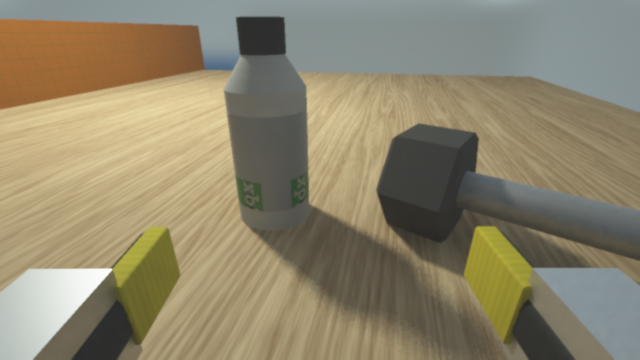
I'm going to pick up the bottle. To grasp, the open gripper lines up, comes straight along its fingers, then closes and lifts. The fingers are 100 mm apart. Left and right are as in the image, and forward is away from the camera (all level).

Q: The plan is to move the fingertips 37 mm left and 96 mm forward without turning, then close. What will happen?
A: A finger catches its edge, and pushes it aside.
